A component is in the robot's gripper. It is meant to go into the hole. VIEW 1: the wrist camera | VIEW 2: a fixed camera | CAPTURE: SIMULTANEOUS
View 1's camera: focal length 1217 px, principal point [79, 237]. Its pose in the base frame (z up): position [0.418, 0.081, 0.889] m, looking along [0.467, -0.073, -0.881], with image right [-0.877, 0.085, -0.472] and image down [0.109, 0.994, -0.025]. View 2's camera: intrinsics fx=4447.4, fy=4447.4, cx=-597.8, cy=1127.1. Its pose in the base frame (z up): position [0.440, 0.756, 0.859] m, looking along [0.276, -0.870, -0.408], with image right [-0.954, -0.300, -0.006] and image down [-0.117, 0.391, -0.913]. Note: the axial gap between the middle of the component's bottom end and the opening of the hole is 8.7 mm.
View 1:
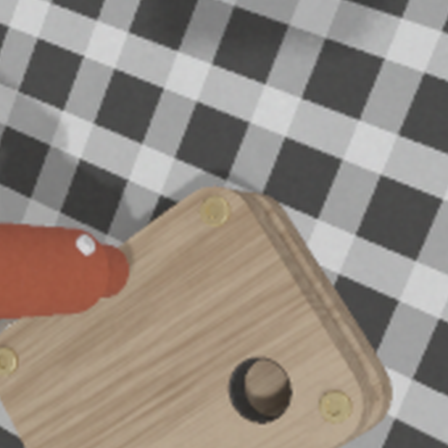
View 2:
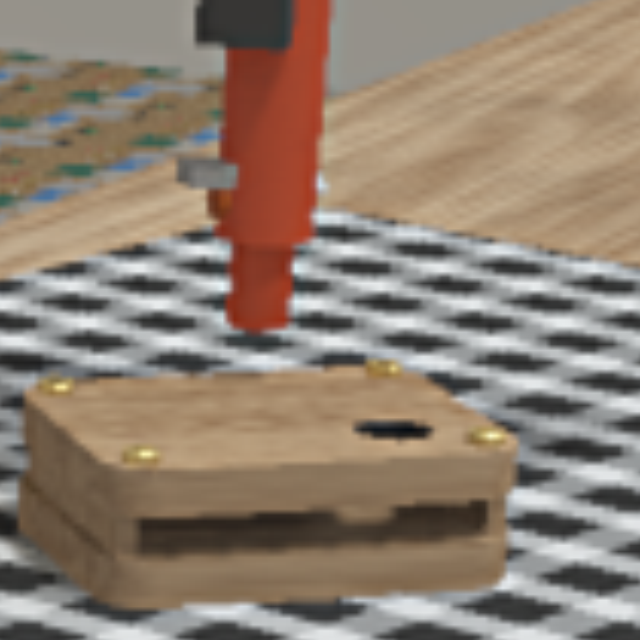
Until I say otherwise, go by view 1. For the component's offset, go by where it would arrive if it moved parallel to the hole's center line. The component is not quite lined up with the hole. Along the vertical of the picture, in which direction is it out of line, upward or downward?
Upward
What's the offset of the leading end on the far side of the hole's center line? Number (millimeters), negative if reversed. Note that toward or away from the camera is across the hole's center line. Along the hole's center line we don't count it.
23.3
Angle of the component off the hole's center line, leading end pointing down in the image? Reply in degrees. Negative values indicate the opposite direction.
0.0
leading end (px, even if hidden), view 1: [106, 270]
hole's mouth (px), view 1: [259, 390]
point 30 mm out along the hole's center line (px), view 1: [193, 406]
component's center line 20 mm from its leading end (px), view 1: [52, 270]
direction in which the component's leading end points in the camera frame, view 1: [0.47, 0.02, 0.88]
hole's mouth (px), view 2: [393, 429]
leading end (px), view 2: [257, 324]
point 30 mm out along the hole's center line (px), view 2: [411, 229]
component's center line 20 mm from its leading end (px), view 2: [266, 194]
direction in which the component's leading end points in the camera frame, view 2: [0.01, 0.91, 0.41]
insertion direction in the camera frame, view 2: [0.01, 0.91, 0.41]
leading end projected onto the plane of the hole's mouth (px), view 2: [253, 379]
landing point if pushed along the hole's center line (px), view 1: [127, 270]
